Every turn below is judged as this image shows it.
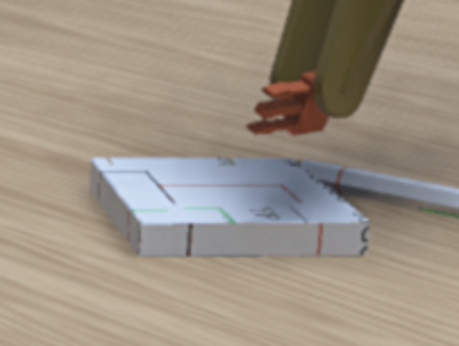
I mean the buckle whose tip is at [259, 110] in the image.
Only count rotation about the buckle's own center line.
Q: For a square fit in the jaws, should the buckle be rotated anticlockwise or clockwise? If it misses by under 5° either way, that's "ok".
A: Anticlockwise

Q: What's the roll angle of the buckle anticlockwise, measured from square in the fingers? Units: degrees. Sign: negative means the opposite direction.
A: -30
